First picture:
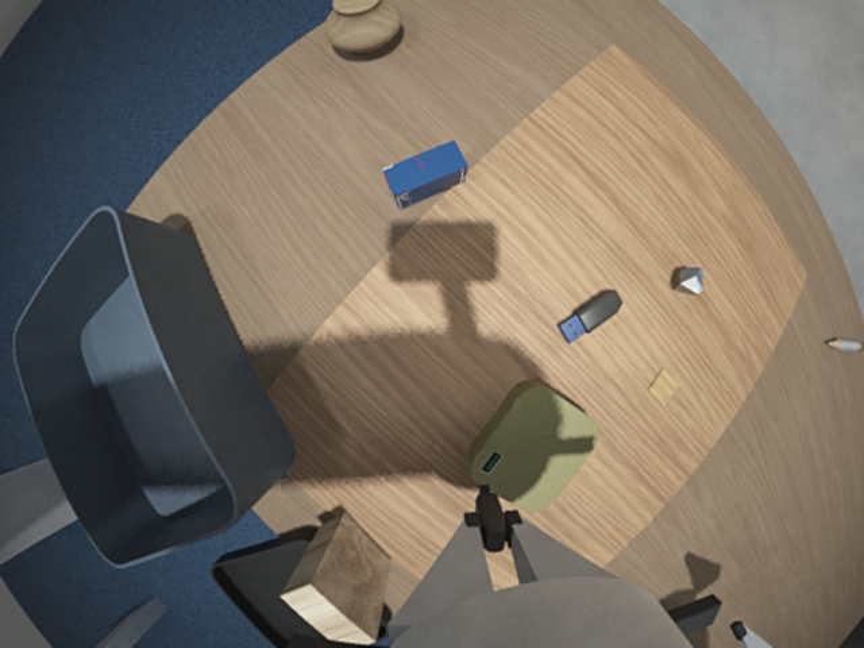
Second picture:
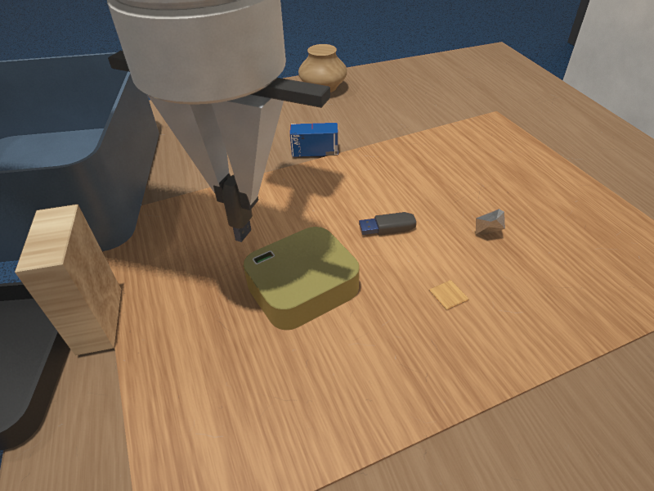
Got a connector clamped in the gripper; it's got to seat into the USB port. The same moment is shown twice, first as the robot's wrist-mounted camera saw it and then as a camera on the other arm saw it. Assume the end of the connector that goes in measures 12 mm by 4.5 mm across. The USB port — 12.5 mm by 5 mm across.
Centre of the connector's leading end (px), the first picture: (483, 495)
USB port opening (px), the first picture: (491, 462)
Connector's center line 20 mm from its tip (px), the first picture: (488, 515)
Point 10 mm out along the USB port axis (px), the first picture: (494, 469)
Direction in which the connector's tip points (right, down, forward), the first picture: [-0.01, 0.01, 1.00]
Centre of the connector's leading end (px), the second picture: (243, 235)
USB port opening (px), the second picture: (263, 257)
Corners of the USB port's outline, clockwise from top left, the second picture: (253, 258), (270, 251), (274, 255), (256, 263)
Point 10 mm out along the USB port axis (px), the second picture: (261, 246)
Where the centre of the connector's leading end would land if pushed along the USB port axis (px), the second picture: (249, 262)
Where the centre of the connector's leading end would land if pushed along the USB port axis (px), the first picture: (478, 475)
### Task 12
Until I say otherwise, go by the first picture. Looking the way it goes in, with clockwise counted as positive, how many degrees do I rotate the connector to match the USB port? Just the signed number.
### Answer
+34
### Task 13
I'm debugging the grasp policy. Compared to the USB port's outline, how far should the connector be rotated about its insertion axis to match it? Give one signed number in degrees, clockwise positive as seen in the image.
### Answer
34°
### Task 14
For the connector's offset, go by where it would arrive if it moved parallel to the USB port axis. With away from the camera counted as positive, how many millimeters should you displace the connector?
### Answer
-5.1 mm
